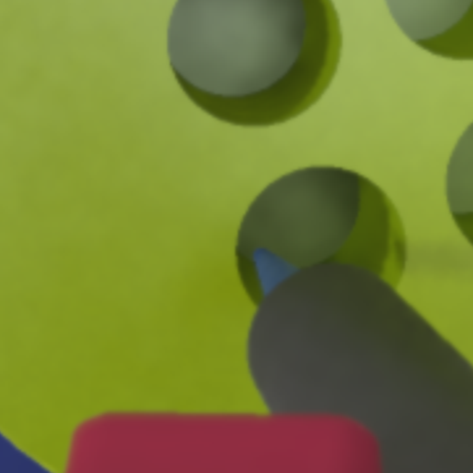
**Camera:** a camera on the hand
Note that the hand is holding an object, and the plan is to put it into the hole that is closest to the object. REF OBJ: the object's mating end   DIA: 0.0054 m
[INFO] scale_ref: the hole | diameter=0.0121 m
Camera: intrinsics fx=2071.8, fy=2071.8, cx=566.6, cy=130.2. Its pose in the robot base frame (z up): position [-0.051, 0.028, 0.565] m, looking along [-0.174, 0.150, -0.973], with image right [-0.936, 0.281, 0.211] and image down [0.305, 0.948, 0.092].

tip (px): (261, 255)
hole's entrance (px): (321, 250)
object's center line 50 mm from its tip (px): (397, 432)
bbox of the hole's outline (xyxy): [236, 166, 406, 334]
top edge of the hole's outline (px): (321, 165)
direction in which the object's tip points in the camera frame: [-0.27, -0.11, 0.96]
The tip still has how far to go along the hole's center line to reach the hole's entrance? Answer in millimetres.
Can't tell exactly when looking along the axis: probably 0 to 2 mm. A side view would help.
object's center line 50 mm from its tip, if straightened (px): (333, 415)
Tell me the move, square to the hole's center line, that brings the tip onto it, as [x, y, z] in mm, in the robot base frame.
[-4.1, 1.0, 0.0]
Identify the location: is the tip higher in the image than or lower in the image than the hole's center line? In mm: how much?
0 mm
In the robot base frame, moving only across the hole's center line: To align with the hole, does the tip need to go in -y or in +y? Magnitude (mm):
+y, 1 mm
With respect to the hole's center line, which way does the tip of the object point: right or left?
left
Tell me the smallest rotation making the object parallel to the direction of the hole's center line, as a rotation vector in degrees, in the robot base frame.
[2, 3, 0]
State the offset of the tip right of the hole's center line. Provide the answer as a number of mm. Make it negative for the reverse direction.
-4
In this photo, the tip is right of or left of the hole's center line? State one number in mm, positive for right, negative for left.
-4
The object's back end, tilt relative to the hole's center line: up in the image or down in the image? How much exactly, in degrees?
down, 1°
